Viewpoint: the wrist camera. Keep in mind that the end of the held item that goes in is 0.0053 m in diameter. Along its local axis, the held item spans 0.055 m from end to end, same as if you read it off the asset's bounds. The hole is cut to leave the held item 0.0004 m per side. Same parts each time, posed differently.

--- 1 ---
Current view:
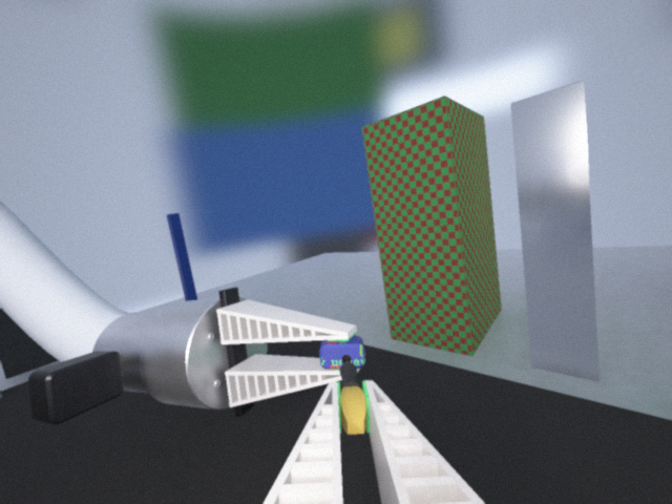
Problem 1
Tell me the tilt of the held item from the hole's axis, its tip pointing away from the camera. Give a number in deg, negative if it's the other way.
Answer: 1
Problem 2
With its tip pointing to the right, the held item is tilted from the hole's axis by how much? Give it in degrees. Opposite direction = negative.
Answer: -3
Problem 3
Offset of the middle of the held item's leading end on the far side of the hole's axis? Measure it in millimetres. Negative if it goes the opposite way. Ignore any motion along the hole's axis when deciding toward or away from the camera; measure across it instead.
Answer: 1.1
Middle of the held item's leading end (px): (347, 365)
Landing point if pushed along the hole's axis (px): (347, 361)
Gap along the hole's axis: 6.2 mm

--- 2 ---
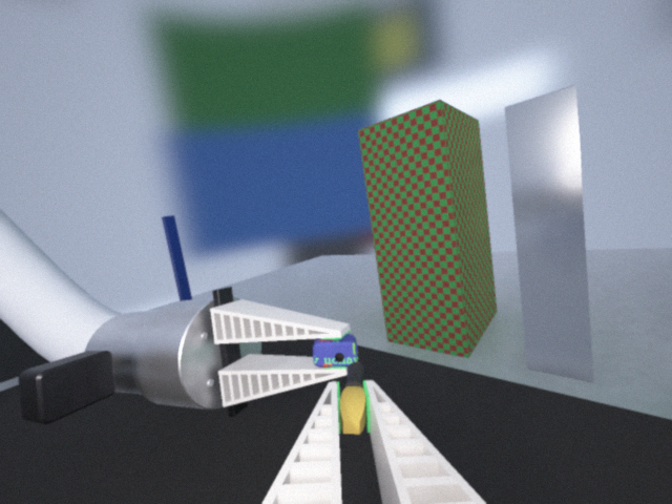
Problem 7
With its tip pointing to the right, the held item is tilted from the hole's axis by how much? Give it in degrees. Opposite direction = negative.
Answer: 5
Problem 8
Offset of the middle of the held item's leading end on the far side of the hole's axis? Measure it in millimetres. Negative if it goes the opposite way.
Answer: 2.4
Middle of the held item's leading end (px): (356, 365)
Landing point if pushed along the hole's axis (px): (355, 360)
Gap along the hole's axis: 7.2 mm

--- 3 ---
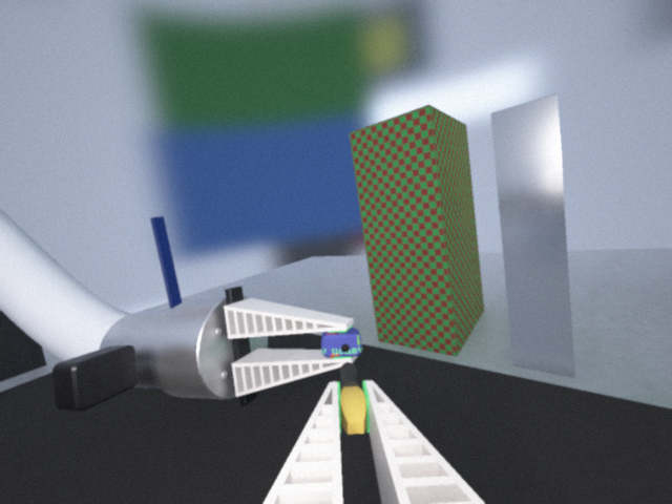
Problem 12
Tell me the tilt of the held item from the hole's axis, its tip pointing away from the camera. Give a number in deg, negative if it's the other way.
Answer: 0
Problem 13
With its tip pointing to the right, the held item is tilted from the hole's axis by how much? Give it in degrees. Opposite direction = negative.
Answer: 0
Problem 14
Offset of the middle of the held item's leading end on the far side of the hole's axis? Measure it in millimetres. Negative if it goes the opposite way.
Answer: -0.1
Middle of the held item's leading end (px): (347, 366)
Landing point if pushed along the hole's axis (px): (345, 348)
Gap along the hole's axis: 27.8 mm

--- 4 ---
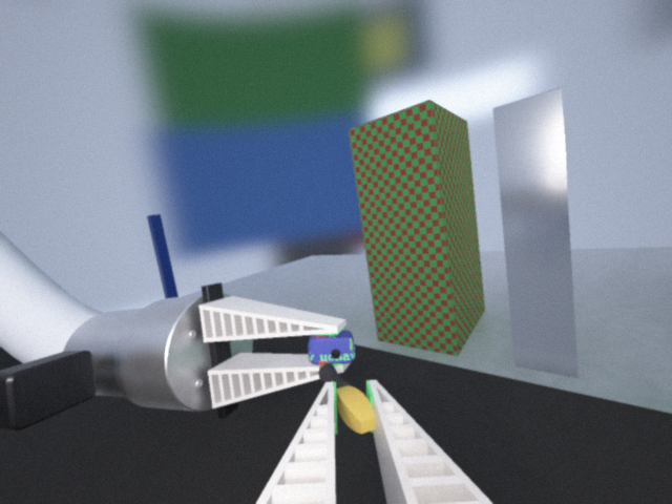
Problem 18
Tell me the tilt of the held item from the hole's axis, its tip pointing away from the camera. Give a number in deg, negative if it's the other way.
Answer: 0
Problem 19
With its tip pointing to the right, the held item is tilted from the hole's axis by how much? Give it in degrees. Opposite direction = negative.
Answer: -21
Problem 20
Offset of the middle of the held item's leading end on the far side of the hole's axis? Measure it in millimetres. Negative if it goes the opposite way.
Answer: 6.9
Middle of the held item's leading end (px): (323, 367)
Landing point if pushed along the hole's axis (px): (323, 365)
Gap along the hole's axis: 2.8 mm

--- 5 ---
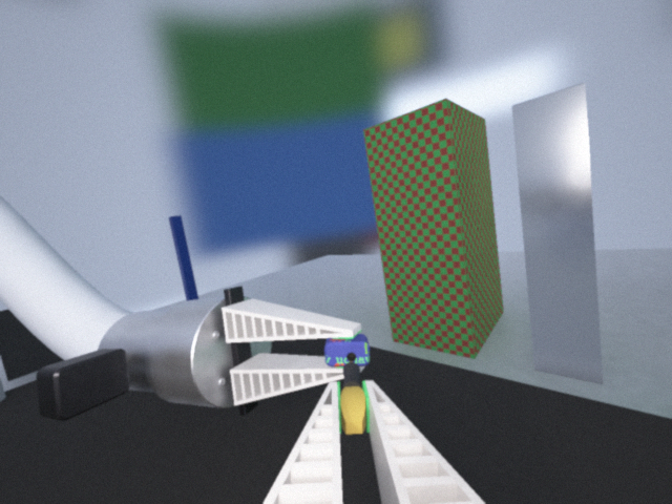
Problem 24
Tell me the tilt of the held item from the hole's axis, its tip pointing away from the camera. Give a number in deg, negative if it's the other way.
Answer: 0
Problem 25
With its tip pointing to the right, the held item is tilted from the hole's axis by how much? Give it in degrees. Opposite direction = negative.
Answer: 0
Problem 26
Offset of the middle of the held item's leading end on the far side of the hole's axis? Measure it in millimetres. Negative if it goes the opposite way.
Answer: 2.4
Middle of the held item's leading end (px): (351, 365)
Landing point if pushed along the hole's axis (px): (351, 360)
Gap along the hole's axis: 6.8 mm

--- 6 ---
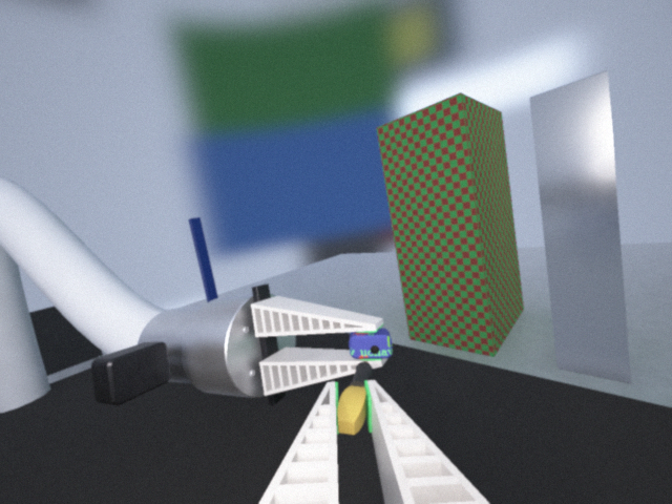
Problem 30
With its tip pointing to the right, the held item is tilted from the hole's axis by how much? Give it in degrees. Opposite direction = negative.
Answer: 9
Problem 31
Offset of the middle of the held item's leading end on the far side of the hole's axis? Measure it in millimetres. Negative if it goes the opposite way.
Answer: 1.9
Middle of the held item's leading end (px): (365, 365)
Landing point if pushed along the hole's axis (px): (365, 353)
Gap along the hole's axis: 17.5 mm
